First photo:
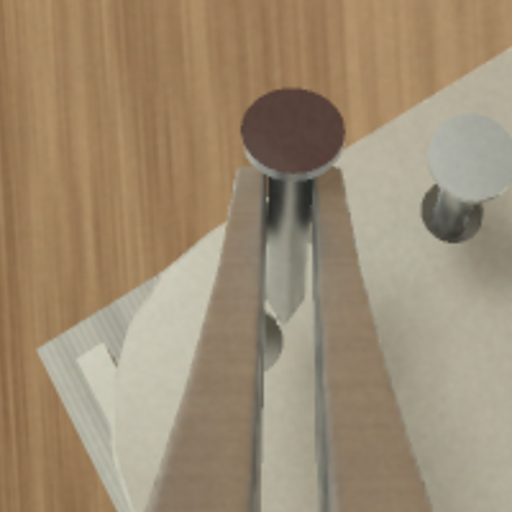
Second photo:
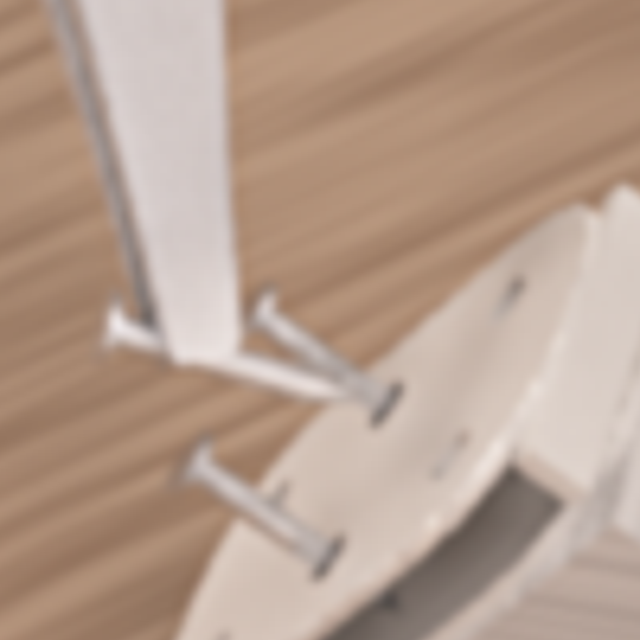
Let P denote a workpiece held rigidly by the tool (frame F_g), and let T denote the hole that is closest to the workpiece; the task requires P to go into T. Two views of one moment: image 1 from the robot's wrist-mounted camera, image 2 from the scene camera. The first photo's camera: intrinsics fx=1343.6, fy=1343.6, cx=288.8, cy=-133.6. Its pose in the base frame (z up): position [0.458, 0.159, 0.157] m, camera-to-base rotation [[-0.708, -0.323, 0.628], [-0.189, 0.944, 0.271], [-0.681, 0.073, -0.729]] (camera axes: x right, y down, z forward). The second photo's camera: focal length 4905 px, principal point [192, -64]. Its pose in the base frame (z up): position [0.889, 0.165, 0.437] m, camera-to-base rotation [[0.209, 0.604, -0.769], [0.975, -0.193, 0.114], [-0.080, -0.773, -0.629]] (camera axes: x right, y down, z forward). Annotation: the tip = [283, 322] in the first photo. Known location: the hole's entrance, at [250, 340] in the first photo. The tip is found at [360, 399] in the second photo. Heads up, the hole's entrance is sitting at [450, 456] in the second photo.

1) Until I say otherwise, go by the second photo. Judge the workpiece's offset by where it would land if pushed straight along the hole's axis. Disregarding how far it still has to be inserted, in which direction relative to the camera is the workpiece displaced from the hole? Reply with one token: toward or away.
away

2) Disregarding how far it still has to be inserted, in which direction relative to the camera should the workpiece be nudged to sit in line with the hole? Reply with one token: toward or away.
toward

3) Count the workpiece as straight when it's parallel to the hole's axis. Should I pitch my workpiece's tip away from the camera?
No.
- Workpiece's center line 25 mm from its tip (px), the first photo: [291, 161]
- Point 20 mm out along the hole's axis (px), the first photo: [242, 300]
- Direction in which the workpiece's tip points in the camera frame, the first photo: [-0.03, 0.74, 0.67]
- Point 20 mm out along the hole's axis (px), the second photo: [299, 350]
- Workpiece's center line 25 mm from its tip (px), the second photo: [138, 337]
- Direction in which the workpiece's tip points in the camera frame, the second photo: [0.94, 0.28, 0.21]
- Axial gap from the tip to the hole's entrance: 10.7 mm
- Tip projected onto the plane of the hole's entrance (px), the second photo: [440, 455]
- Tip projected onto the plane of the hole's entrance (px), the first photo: [285, 342]

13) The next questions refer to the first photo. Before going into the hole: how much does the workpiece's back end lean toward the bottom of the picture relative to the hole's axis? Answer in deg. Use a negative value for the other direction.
-19

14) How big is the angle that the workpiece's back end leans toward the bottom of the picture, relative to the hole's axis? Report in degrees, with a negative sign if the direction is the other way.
-19

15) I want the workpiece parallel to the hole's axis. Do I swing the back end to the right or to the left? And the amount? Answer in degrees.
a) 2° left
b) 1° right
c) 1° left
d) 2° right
a

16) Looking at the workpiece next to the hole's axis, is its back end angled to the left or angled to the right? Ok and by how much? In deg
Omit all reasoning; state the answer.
Right, 2°

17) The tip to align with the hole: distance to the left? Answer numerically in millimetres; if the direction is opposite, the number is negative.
3.4
